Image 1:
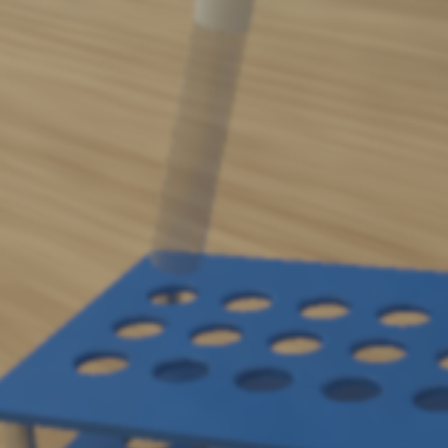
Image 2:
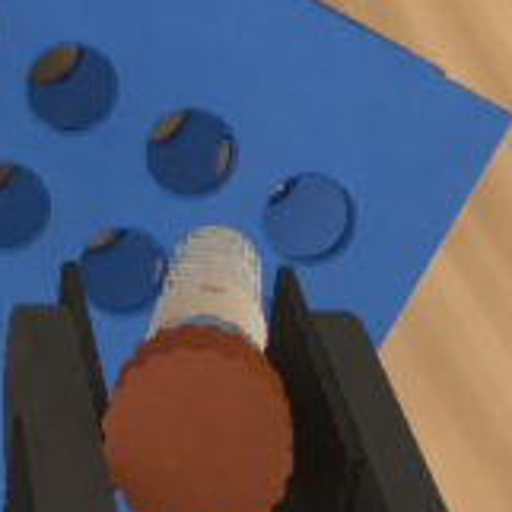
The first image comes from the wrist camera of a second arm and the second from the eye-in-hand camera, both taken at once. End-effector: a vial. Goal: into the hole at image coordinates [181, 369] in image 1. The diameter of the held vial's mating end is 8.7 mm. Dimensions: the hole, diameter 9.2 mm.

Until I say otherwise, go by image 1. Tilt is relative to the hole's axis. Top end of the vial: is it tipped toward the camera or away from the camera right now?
toward

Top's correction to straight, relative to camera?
11° away from the camera.

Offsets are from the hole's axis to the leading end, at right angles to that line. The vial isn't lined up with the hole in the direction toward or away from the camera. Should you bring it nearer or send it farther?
Nearer

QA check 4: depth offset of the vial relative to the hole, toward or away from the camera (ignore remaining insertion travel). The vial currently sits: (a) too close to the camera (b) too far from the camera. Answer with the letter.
b

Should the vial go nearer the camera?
Yes

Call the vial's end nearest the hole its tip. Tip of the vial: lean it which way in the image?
Right

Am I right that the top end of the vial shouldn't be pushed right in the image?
Yes

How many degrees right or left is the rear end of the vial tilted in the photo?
14° right.
